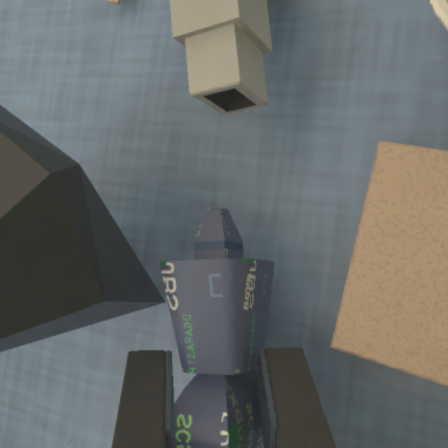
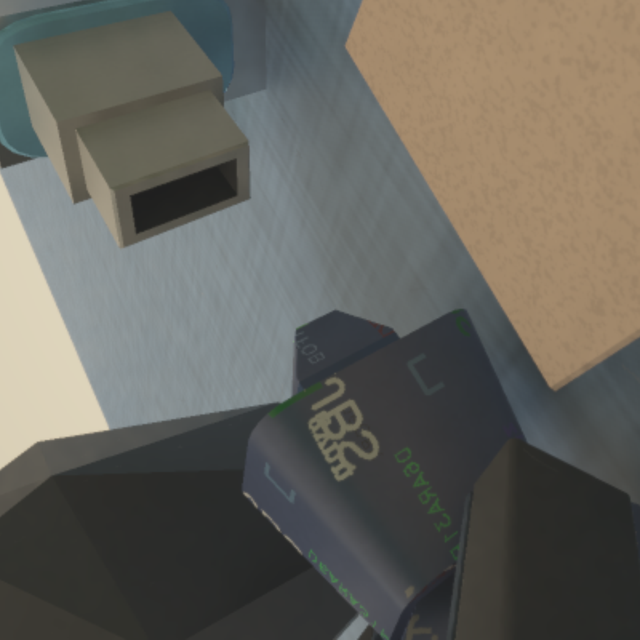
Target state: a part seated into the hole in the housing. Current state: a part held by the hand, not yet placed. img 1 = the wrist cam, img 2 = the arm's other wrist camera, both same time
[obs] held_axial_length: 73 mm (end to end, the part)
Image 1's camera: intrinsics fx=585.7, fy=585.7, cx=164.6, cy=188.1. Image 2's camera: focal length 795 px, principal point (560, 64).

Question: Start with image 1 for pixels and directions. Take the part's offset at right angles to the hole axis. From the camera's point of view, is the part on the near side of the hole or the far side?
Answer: The far side.
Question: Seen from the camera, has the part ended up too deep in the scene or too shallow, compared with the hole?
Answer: Too deep
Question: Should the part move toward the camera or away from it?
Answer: toward
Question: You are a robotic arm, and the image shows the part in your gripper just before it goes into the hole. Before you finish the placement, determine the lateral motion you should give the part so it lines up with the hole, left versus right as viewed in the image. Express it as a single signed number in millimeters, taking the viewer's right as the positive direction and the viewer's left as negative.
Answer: +5.3 mm
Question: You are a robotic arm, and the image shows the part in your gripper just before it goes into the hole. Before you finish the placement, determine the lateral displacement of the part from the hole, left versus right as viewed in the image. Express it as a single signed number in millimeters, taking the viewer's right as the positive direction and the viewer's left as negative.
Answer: -5.3 mm
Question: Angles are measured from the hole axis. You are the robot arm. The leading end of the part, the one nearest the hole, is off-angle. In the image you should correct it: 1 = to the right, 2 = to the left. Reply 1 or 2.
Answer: 2
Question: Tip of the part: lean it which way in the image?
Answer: Left
